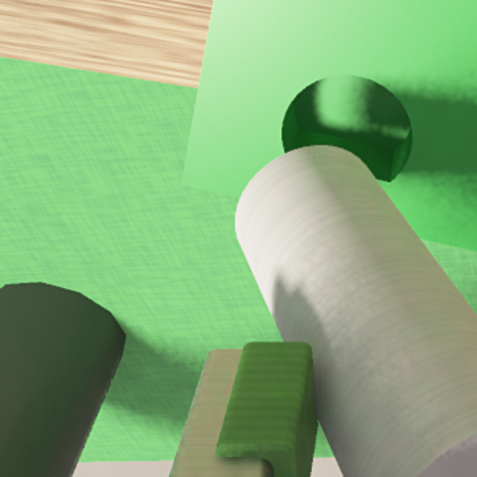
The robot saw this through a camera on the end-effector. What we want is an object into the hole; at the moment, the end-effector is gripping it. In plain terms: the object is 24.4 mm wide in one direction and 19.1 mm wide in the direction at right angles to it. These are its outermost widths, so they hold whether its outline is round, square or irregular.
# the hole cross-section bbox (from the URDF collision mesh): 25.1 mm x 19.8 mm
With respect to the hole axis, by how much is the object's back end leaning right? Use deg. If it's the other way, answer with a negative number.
27.0
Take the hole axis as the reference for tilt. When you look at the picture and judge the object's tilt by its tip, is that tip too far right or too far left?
The tip is too far left.
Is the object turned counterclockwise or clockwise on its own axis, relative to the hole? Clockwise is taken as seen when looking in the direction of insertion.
Counterclockwise
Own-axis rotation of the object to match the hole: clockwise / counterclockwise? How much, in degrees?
Clockwise, 14.2 deg
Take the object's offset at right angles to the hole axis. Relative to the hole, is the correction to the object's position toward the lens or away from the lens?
Toward the lens
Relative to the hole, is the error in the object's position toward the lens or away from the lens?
Away from the lens
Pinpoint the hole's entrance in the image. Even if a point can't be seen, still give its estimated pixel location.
[347, 137]
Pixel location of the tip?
[307, 209]
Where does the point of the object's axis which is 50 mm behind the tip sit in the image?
[436, 430]
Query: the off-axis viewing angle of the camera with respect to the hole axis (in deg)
23.6 deg
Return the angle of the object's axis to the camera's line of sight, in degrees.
38.3 deg
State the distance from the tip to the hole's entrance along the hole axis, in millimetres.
22 mm
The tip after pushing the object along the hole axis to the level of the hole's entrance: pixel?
[323, 154]
